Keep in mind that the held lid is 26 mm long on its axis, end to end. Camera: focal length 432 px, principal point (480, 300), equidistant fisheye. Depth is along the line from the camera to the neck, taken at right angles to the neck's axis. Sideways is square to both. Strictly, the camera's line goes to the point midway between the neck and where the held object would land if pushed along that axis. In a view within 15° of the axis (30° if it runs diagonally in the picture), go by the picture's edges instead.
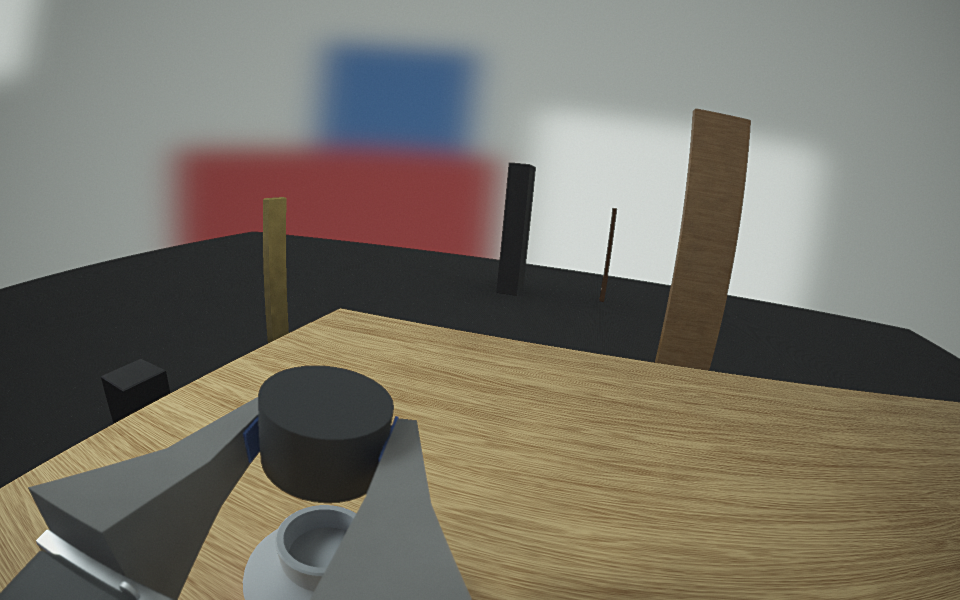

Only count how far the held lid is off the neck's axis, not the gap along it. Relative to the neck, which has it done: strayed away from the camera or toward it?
away

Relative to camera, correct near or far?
Near

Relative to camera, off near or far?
Far

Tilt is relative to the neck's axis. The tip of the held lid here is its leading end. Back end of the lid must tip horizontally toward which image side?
Left

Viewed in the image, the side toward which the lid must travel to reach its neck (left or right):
Left

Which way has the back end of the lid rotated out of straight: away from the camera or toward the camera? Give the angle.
Toward the camera, 3°
